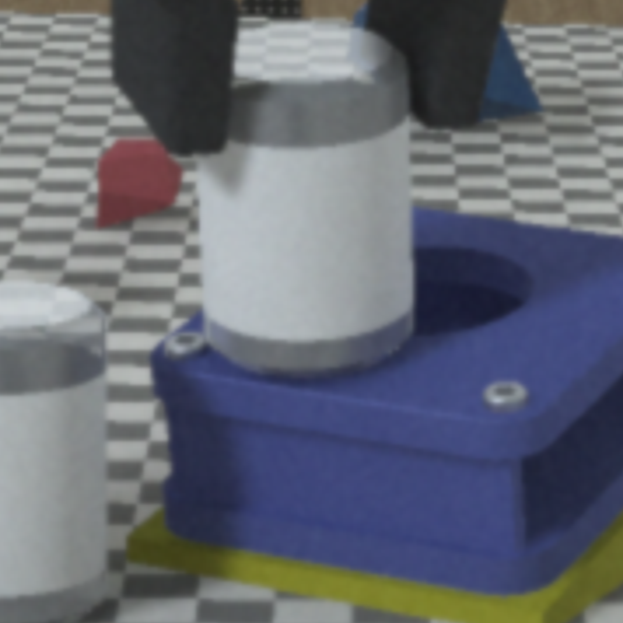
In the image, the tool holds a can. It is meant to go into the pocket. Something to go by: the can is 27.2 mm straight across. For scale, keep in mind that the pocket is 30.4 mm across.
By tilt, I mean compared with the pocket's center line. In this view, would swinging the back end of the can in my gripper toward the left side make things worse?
No

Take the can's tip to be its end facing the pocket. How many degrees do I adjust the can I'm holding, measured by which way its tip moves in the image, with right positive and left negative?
2°

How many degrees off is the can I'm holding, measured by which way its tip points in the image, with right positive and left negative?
-2°

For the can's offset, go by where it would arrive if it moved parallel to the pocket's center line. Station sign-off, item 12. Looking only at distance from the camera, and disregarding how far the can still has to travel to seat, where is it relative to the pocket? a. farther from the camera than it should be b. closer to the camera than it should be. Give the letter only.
b

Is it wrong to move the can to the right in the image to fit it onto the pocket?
No
